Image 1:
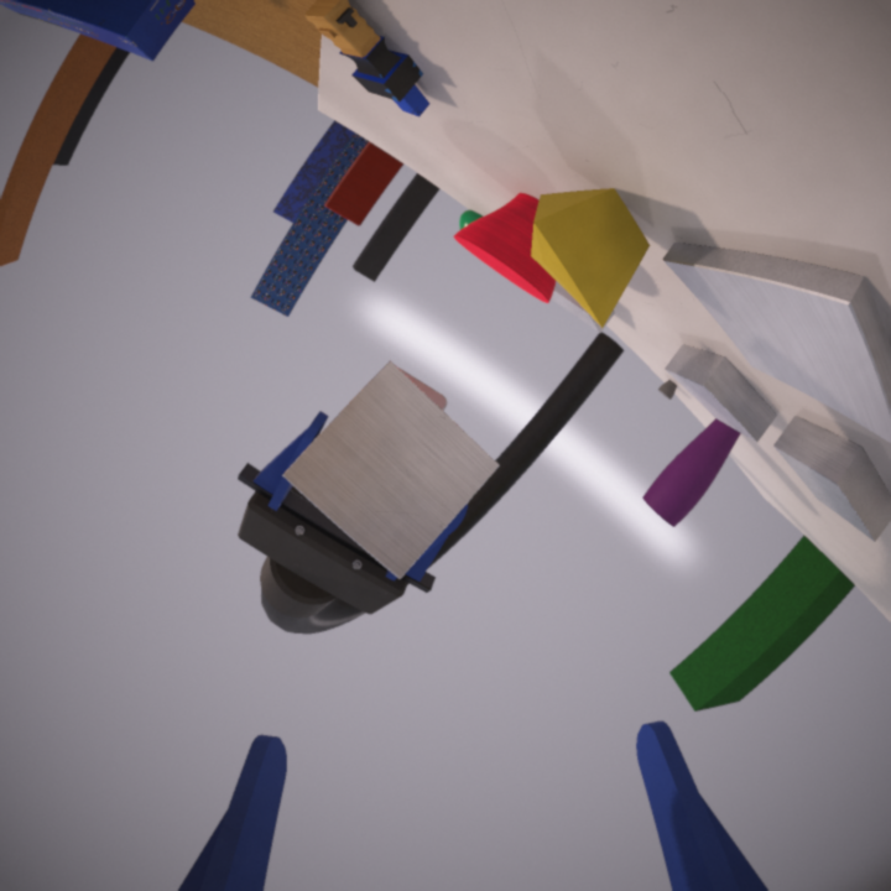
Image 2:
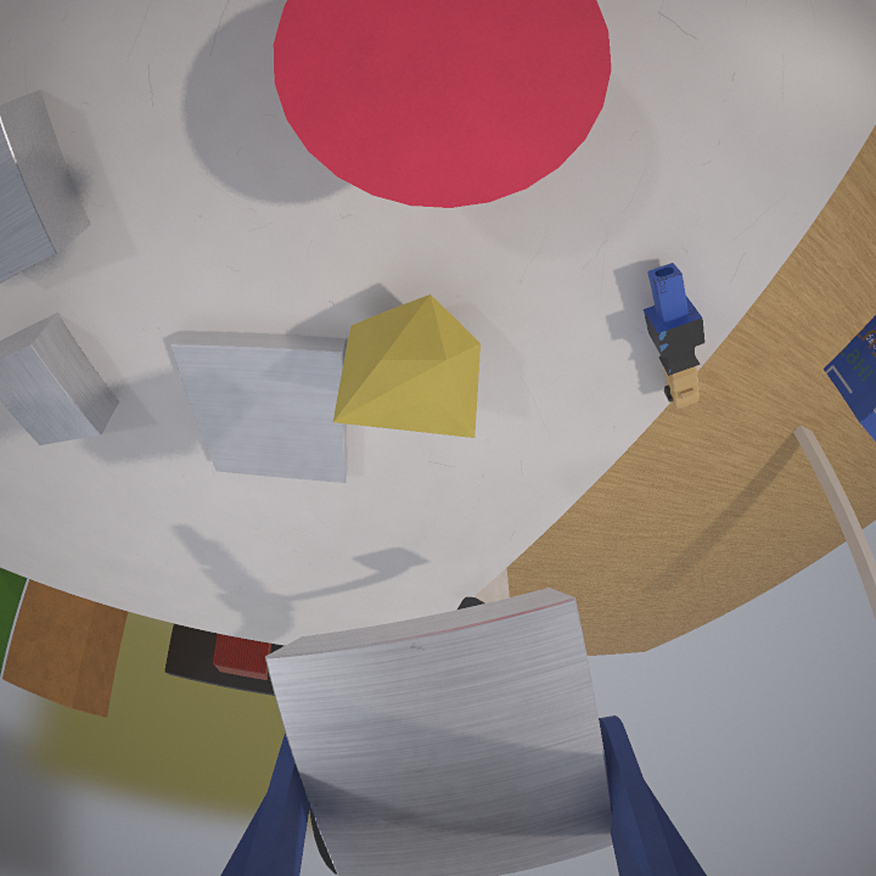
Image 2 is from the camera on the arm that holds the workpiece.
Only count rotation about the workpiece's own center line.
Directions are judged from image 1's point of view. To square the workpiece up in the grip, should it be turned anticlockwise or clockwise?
Anticlockwise
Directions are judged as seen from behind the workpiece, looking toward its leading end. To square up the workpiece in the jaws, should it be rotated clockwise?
Yes
